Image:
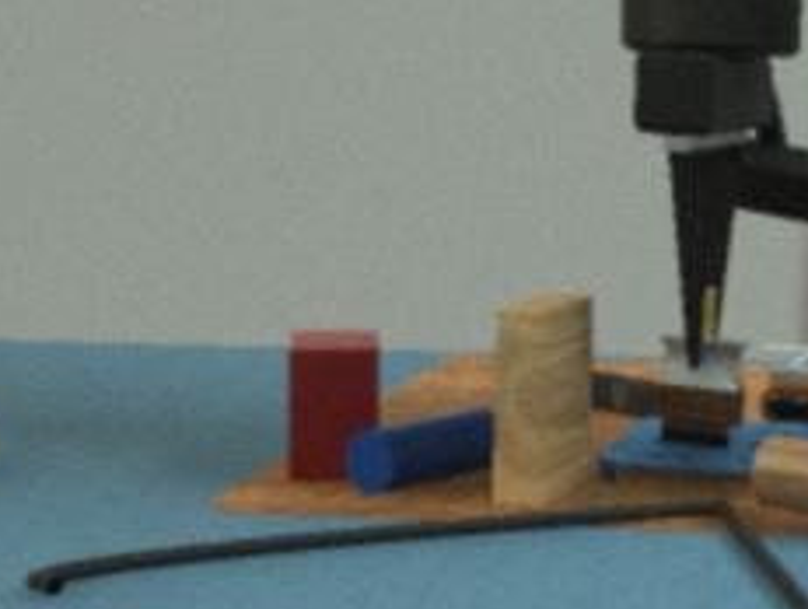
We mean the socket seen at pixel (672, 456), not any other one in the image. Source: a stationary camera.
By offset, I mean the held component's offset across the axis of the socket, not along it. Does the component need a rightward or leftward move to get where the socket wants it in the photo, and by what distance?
Leftward, 8.7 mm

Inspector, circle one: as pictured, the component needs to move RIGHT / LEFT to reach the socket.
Left

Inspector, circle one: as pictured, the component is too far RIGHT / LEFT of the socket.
Right

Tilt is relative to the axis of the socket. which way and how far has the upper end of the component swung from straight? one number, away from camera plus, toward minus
+6°

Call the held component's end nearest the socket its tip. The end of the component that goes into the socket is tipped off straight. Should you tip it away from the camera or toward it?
away

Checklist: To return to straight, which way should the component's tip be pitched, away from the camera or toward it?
The tip should be pitched 6° away from the camera.

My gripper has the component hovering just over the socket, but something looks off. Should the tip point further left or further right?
Further right.

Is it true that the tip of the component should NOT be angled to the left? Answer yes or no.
yes

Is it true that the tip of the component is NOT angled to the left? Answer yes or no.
no
